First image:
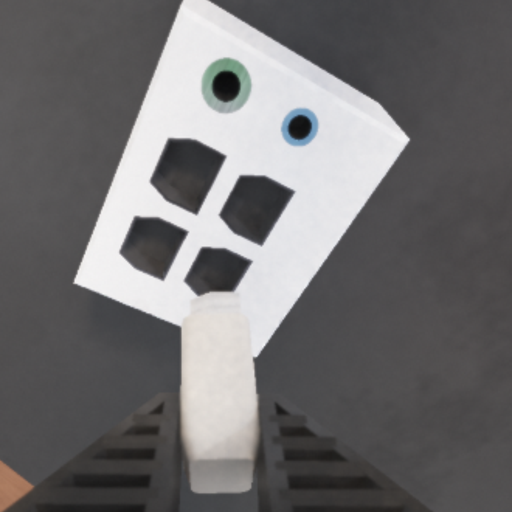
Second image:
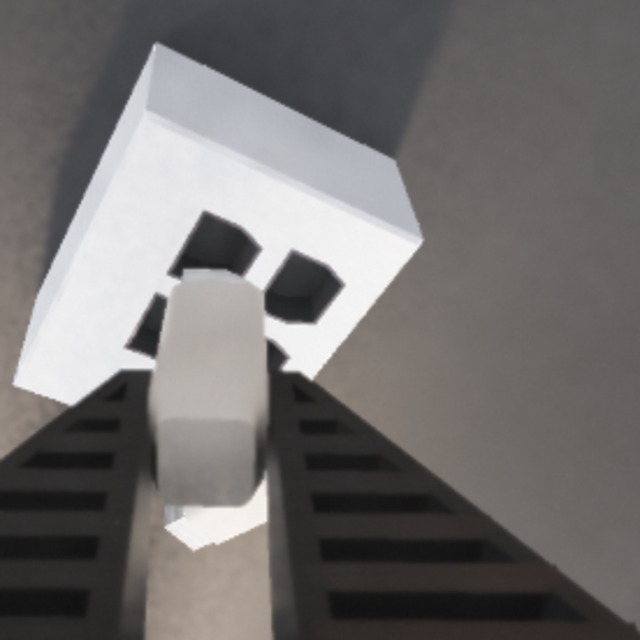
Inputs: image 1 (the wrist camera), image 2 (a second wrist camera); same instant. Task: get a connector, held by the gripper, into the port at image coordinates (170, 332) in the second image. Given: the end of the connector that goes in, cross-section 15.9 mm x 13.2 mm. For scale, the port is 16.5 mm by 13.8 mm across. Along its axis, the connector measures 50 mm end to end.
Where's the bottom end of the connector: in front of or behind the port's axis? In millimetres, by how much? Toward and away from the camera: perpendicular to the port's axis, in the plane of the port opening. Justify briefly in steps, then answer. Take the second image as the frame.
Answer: The second image: tip at [217, 306], port at [170, 332]
The first image: tip at [214, 313], port at [253, 207]
Let g be the gap along the axis, d the offset away from the second image's camera, and s the offset to the right in the second image
s ≈ 9.9 mm
In the second image it looks -5.6 mm out along the axis: 0.64 g + 0.77 d - 0.03 s = -5.6
In the first image it looks 26.2 mm out along the axis: 0.39 g - 0.9 d - 0.17 s = 26.2
Solving: g = 19.1 mm, d = -22.7 mm
So: 22.7 mm in front
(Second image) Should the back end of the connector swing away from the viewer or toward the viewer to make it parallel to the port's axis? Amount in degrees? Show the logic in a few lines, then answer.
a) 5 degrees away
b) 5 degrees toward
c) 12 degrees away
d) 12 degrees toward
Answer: If it were straight, the connector would be seen about 38° from end-on
It's seen about 26° from end-on
Its back end leans 38 - 26 = 12° toward the viewer, so its tip points away from the viewer
So: c
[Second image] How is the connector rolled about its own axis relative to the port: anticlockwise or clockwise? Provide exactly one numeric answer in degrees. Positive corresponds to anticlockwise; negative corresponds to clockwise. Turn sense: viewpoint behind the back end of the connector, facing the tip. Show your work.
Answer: Across its tip, its midline runs from [184, 305] to [251, 307]
Matched to the port, that would run from [187, 292] to [247, 321]
So it's rolled about 27° anticlockwise
So: 27
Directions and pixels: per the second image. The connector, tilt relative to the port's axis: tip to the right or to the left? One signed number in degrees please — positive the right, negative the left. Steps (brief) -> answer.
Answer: Tip at [217, 306]
30 mm back along its center line: [211, 389]
If it were straight, that would be at [218, 417]
The difference has a component of 8.6 px to the left
At about 6.12 px/mm, that's 8.6 / 6.12 = 1.4 mm
Its back end leans asin(1.4 / 30) = 3° that way, so its tip points to the right
So: 3
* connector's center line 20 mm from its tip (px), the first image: [216, 370]
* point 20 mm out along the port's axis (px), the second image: [166, 393]
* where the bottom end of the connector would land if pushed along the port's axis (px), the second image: [217, 252]
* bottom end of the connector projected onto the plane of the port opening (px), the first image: [215, 278]
